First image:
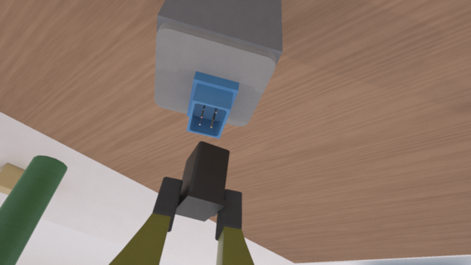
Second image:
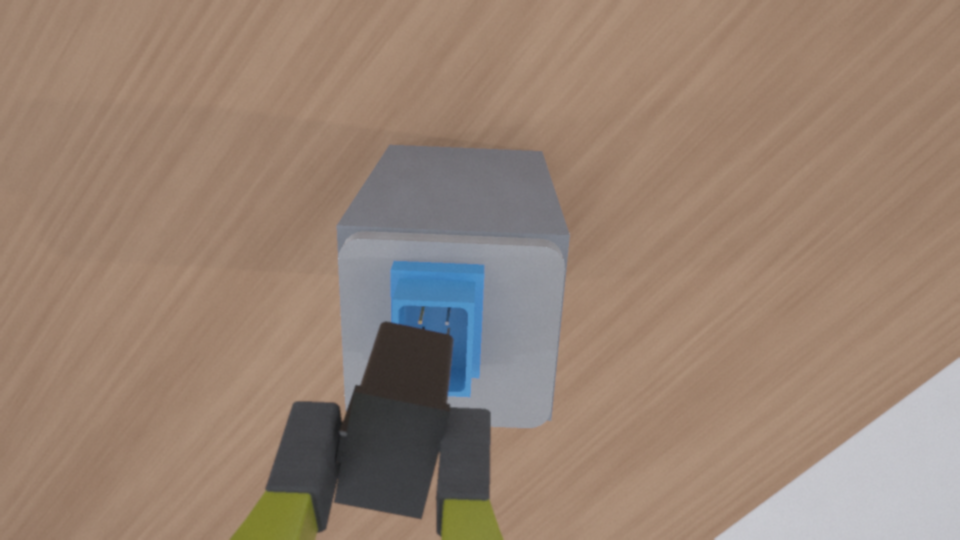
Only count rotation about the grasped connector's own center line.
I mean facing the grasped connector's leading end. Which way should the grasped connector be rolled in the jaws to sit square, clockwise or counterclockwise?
clockwise

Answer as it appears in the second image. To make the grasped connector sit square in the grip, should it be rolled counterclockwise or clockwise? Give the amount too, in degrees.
counterclockwise, 11 degrees

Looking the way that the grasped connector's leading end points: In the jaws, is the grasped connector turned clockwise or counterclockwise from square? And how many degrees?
clockwise, 11 degrees

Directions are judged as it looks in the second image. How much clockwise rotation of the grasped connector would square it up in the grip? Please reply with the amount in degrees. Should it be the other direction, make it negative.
-11
